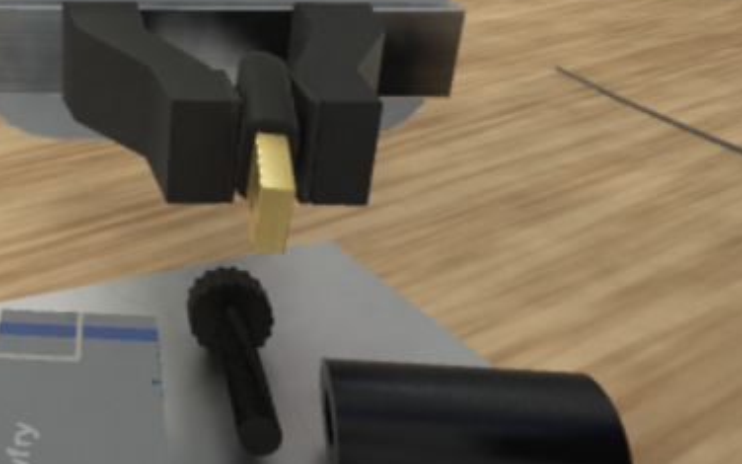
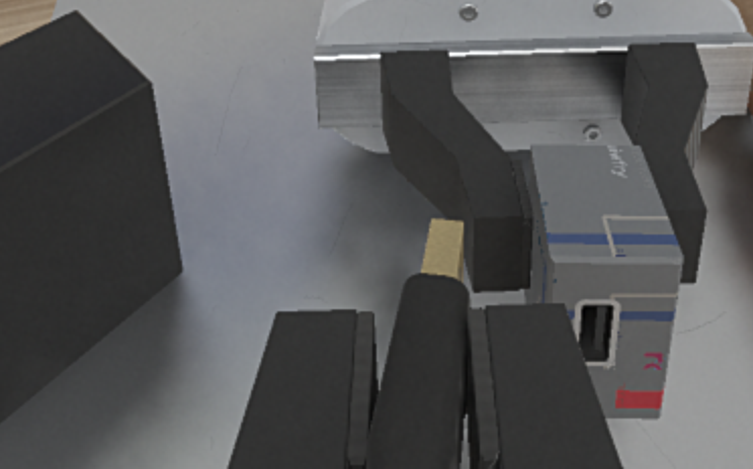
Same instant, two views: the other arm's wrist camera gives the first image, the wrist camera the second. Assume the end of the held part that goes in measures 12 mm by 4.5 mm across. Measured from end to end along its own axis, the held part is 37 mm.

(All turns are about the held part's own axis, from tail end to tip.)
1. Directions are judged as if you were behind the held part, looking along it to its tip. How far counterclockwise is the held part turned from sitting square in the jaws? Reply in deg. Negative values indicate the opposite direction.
-1.0
